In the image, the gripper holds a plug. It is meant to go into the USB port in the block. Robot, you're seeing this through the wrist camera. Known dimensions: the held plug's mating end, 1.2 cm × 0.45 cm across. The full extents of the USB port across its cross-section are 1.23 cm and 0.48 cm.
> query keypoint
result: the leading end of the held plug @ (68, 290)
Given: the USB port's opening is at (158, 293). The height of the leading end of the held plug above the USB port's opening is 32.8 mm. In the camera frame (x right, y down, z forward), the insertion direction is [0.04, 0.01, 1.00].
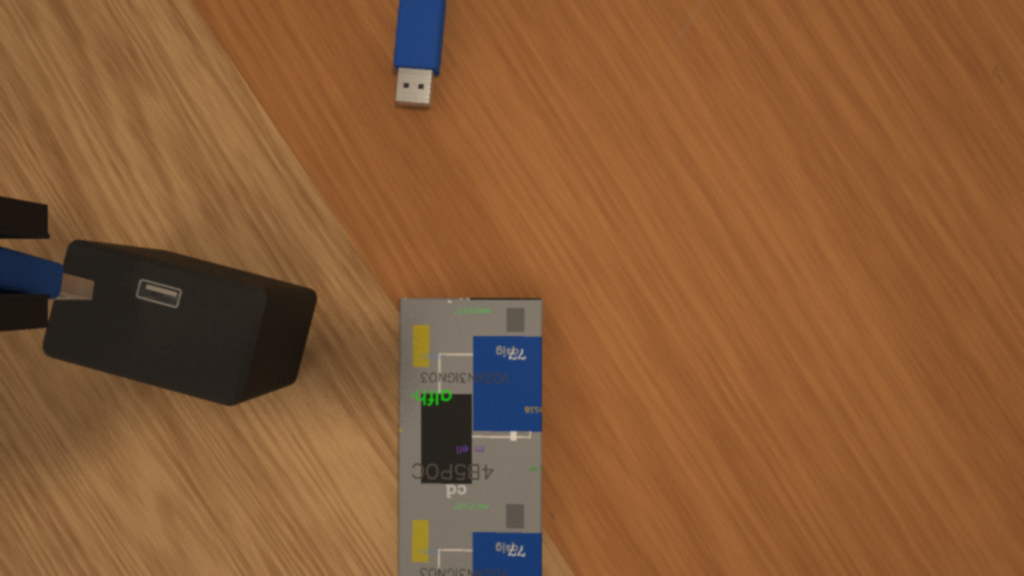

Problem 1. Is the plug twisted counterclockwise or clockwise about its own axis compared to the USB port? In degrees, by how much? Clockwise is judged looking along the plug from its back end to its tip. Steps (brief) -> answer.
Across its tip, its midline runs from (67, 299) to (69, 281)
Matched to the USB port, that would run from (64, 299) to (72, 281)
So it's rolled about 15° counterclockwise
=> counterclockwise, 15°
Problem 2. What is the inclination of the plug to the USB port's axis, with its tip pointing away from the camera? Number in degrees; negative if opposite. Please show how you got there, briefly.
Tip at (68, 290)
10 mm back along its center line: (35, 282)
If it were straight, that would be at (31, 289)
The difference has a component of 2.5 px toward the camera
At about 4.34 px/mm, that's 2.5 / 4.34 = 0.6 mm
Its back end leans asin(0.6 / 10) = 3° that way, so its tip points away from the camera
=> 3
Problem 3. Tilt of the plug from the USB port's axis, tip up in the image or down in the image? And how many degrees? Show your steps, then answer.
Tip at (68, 290)
10 mm back along its center line: (35, 282)
If it were straight, that would be at (31, 289)
The difference has a component of 7.1 px up in the image
At about 4.49 px/mm, that's 7.1 / 4.49 = 1.6 mm
Its back end leans asin(1.6 / 10) = 9° that way, so its tip points down in the image
=> down, 9°
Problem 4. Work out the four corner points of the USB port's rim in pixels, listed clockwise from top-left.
(141, 280), (180, 290), (176, 306), (137, 296)
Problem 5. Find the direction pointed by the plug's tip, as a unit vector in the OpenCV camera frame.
[-0.02, 0.17, 0.99]
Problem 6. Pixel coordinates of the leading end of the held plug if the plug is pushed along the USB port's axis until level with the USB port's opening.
(158, 291)
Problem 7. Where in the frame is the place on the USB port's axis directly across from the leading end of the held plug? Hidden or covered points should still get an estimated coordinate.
(69, 292)
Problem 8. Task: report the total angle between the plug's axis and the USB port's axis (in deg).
10°
